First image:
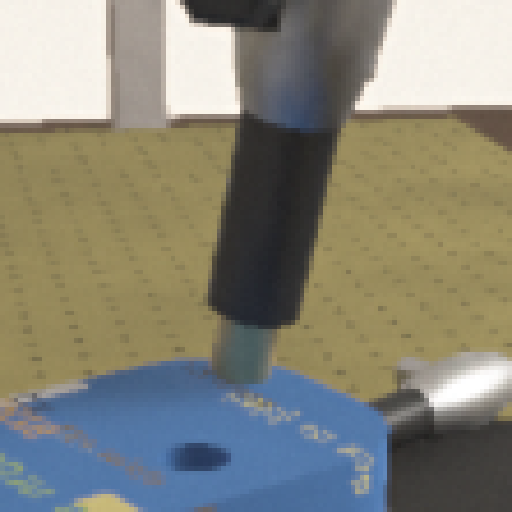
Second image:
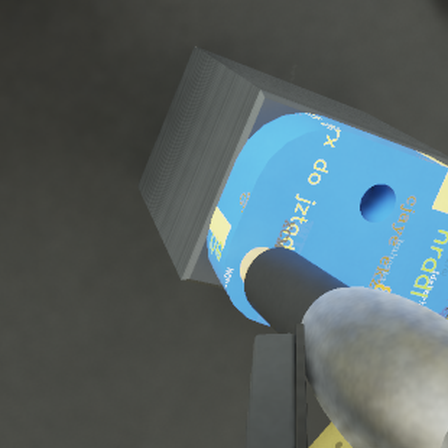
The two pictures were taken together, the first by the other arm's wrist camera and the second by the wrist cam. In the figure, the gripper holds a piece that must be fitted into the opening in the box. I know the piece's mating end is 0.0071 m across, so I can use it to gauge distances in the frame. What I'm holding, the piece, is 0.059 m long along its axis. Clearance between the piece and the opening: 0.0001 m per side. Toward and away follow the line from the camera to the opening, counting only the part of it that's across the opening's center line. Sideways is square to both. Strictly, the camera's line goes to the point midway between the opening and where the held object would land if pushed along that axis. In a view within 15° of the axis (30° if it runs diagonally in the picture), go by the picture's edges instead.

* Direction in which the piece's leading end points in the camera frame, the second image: [-0.38, -0.03, 0.92]
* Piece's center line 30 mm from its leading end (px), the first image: [291, 114]

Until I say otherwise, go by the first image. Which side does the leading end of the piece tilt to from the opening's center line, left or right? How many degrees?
Left, 10 deg

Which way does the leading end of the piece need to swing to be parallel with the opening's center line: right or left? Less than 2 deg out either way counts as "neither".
Right

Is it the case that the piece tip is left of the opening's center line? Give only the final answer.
No

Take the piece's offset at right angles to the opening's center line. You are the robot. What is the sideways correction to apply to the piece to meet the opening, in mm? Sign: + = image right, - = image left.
-4.8 mm
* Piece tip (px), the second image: [259, 267]
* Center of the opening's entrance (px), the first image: [195, 457]
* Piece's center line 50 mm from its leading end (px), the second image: [432, 407]
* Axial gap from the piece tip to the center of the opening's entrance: 0.9 mm
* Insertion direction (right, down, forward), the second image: [-0.38, -0.24, 0.89]
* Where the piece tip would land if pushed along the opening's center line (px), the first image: [239, 378]

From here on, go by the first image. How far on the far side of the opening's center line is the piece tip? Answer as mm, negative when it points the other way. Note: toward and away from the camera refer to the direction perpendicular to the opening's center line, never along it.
23.4

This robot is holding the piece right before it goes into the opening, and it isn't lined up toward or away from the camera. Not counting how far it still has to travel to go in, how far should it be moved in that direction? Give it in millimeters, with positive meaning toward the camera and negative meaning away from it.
+23.4 mm
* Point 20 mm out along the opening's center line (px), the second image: [443, 253]
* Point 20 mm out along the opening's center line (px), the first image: [192, 264]
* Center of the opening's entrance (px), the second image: [378, 203]
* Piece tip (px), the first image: [239, 371]

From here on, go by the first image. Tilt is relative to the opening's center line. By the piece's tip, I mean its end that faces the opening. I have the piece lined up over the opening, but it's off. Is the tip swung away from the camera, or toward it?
Away from the camera.

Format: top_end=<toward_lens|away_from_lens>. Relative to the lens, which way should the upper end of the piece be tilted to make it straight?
top_end=away_from_lens
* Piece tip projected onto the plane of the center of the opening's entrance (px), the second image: [258, 265]
